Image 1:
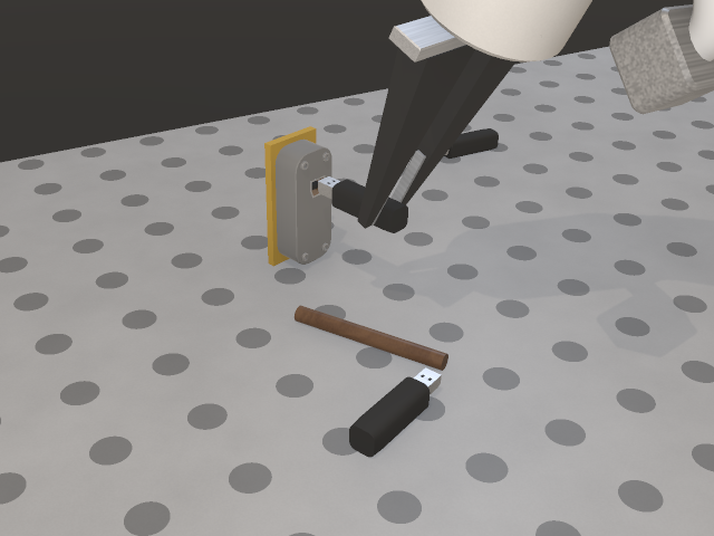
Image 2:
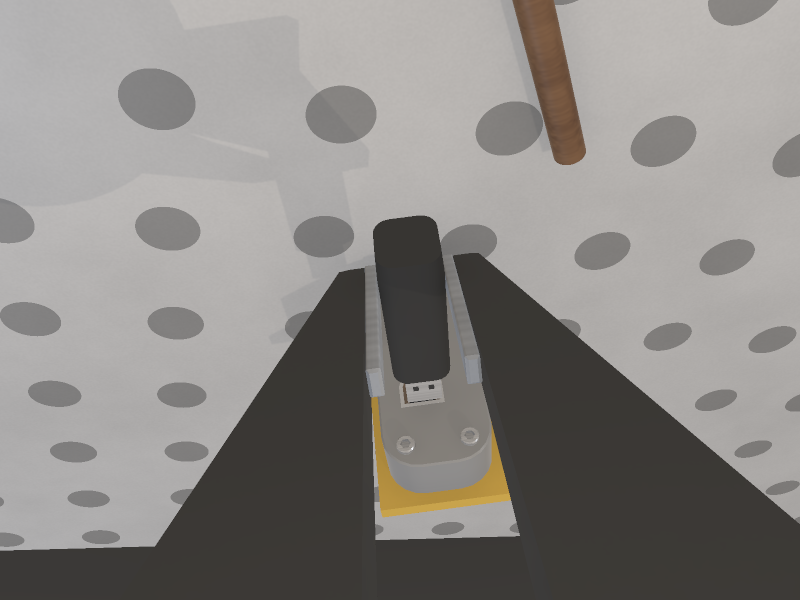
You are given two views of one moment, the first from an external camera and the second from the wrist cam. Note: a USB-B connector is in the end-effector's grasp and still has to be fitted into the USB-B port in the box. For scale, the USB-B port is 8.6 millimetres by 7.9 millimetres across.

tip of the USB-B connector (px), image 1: (323, 185)
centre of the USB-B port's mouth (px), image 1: (317, 187)
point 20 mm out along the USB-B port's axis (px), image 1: (346, 199)
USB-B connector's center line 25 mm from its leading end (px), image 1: (359, 201)
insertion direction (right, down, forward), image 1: [-0.73, -0.36, 0.58]
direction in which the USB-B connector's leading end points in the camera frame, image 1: [-0.72, -0.37, 0.59]
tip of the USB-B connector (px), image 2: (423, 387)
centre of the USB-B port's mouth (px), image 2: (420, 387)
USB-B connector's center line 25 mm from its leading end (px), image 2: (416, 324)
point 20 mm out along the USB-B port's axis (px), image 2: (413, 340)
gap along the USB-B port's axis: 4.4 mm
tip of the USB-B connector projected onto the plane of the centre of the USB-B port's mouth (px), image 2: (424, 397)
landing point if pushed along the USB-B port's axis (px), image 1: (316, 182)
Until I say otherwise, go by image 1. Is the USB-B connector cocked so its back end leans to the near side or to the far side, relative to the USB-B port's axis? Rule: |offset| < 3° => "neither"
neither
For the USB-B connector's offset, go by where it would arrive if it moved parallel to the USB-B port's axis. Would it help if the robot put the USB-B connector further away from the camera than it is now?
Yes
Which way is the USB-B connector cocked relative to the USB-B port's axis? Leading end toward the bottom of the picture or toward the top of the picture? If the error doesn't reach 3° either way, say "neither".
neither
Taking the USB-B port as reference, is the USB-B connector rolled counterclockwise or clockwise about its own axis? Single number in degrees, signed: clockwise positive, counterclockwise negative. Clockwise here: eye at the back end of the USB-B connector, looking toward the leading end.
0
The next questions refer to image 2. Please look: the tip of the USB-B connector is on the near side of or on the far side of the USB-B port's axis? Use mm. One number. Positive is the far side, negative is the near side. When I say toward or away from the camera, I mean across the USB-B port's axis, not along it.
-2.8
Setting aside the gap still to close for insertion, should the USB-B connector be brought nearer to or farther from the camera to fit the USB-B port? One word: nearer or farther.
farther
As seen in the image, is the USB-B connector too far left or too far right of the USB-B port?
Too far right
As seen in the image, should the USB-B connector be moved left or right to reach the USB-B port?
Left
